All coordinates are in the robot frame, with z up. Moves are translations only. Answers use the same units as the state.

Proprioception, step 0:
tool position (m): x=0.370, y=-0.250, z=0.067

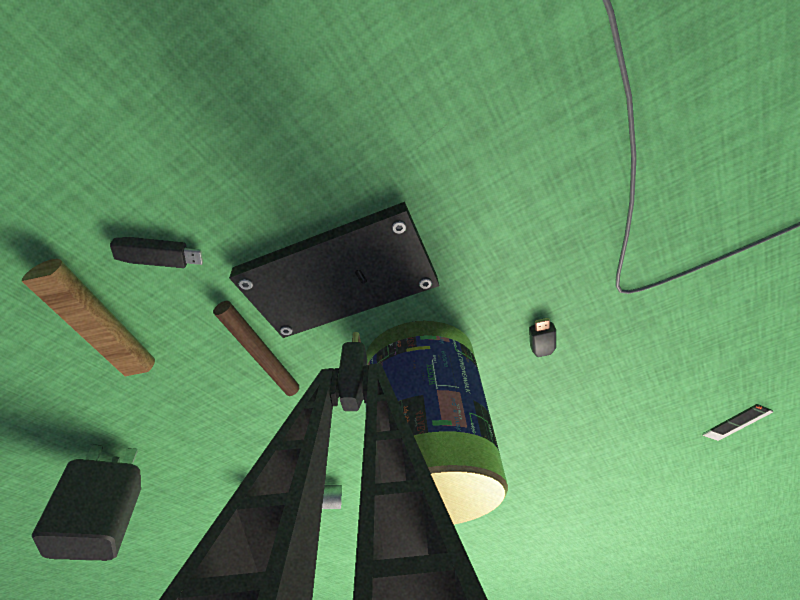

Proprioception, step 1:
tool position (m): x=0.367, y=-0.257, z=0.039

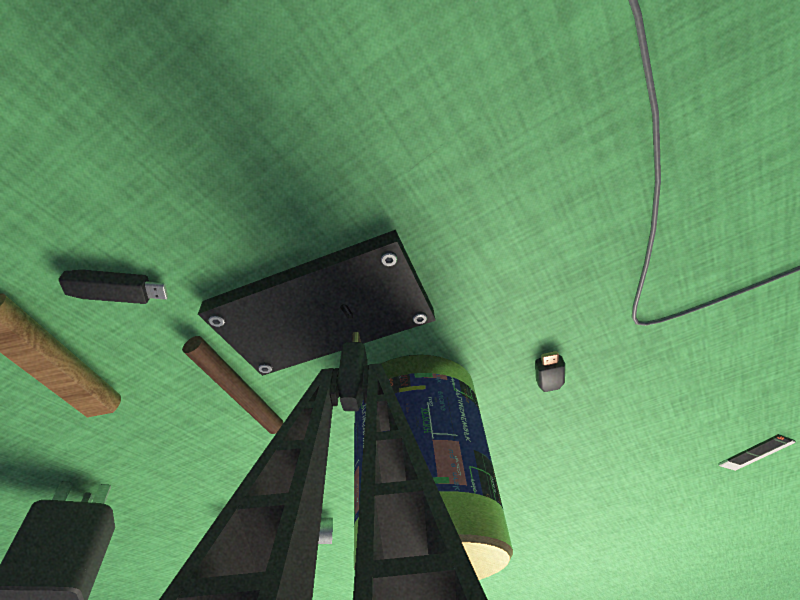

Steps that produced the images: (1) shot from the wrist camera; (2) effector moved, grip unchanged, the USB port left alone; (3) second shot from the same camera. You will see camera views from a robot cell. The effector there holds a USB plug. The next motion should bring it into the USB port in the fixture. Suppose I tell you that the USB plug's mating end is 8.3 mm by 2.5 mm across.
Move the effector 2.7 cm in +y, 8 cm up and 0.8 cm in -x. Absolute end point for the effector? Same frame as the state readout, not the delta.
x=0.359, y=-0.230, z=0.119

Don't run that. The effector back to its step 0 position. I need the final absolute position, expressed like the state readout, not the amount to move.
x=0.370, y=-0.250, z=0.067
